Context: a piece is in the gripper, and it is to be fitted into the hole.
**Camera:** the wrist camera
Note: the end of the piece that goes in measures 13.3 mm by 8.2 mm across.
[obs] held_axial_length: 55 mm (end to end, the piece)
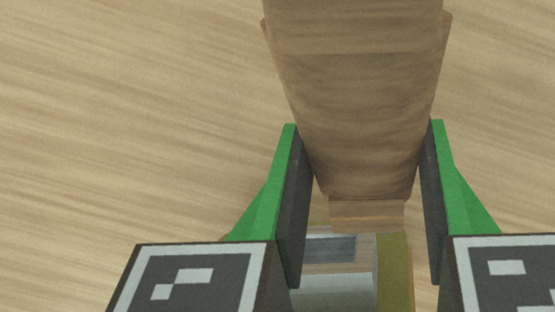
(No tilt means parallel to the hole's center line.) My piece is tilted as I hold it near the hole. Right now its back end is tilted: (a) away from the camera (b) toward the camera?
b

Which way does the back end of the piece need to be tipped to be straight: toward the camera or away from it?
The back end needs to be tipped away from the camera.

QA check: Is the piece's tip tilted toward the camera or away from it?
The tip is tilted 15.1° away from the camera.

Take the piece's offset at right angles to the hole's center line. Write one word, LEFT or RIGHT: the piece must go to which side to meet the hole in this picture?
LEFT

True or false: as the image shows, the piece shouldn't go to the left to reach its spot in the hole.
False

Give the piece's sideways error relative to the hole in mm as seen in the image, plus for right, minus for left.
+10.1 mm

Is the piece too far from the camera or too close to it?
Too close to the camera, by 7.5 mm.

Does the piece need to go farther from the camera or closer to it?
Farther from the camera, by 7.5 mm.
